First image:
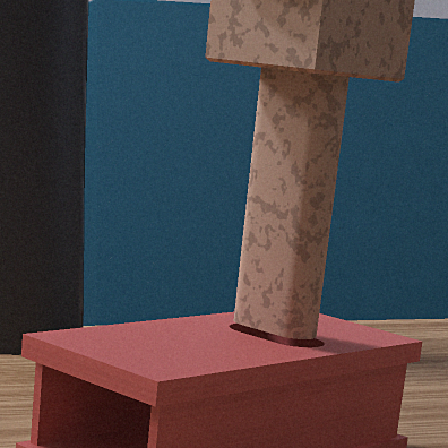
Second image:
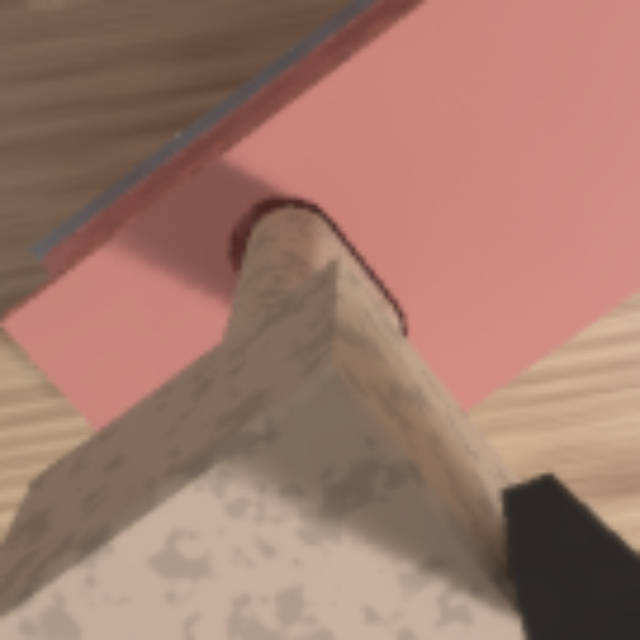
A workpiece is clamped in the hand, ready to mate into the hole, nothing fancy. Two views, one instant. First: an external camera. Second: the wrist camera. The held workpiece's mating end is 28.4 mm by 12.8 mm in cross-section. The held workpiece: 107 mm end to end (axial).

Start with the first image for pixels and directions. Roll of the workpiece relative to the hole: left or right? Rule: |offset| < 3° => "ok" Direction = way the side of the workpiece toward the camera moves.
ok
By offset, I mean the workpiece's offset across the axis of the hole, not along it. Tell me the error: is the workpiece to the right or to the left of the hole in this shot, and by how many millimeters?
To the left, 0.8 millimeters
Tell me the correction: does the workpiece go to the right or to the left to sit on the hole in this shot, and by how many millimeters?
To the right, 0.8 millimeters
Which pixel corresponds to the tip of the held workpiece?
[274, 328]
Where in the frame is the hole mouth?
[276, 334]
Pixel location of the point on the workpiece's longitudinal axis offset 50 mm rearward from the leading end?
[294, 157]
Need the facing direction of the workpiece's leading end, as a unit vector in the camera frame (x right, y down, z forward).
[-0.11, 0.96, 0.26]
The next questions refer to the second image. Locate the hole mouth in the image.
[319, 292]
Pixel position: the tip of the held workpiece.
[325, 290]
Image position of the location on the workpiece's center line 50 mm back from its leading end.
[313, 421]
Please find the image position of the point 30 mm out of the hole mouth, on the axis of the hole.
[311, 362]
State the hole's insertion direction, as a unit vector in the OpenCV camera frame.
[-0.02, -0.35, 0.94]
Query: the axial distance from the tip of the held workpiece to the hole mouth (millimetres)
2.1 mm
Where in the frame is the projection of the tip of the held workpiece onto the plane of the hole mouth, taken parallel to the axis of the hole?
[325, 286]
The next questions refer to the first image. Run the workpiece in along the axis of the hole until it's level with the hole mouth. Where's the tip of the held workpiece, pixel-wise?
[273, 335]
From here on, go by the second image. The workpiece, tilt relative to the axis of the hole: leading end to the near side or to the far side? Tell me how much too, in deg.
0°
